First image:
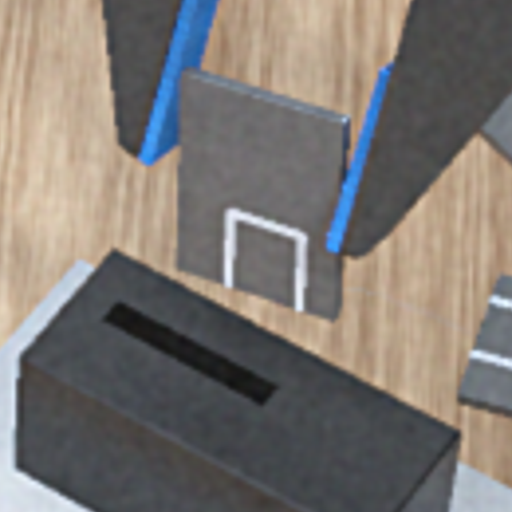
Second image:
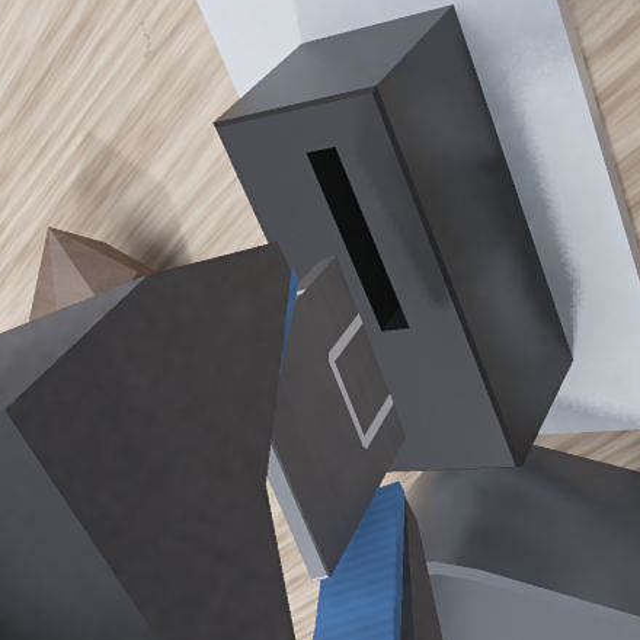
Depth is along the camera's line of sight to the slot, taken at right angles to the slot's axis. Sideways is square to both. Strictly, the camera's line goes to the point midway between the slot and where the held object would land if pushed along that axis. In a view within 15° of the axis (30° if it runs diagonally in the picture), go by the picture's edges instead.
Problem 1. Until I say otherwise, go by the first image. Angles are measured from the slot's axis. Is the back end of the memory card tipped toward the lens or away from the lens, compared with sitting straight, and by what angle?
Away from the lens, 15°
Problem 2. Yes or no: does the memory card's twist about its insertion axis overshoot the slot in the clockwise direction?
No
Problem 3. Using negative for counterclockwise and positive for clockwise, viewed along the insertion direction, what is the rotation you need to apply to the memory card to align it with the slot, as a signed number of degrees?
+3°
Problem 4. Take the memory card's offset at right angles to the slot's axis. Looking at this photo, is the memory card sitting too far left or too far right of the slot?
It's sitting too far right.
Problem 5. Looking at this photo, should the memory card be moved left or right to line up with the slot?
It should be moved left.
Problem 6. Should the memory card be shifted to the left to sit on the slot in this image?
Yes
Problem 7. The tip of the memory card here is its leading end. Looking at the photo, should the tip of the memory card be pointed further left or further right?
It should be pointed further left.
